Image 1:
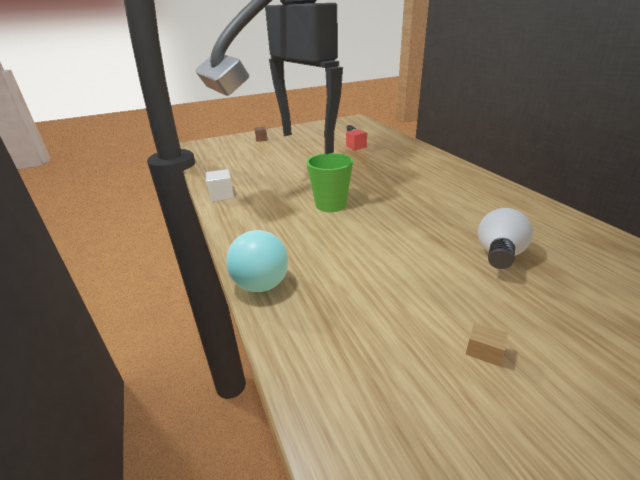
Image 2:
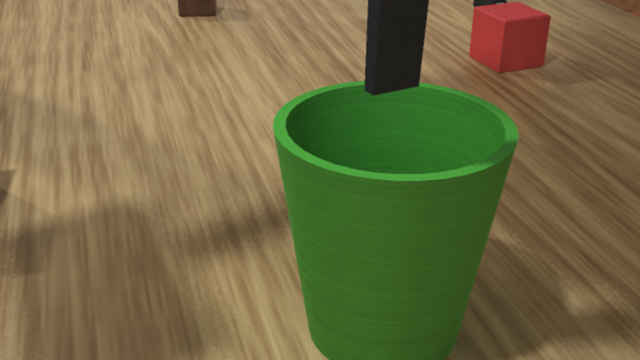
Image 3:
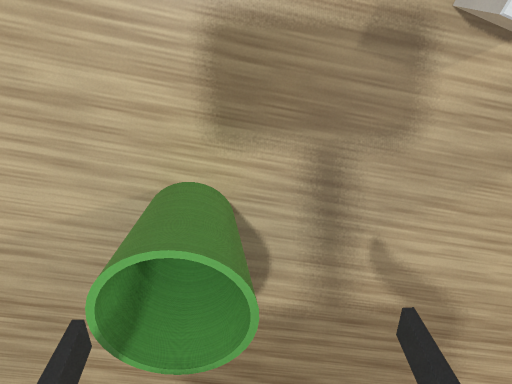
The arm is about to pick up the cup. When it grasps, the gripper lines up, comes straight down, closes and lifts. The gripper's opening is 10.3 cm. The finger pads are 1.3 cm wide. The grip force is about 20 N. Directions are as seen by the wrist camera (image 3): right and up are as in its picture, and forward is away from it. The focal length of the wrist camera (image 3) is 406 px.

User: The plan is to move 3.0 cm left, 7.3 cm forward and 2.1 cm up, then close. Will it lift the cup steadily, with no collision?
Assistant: Yes.

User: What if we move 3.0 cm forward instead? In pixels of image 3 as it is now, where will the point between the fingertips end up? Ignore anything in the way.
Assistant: (247, 302)

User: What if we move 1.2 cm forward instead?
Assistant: (246, 316)
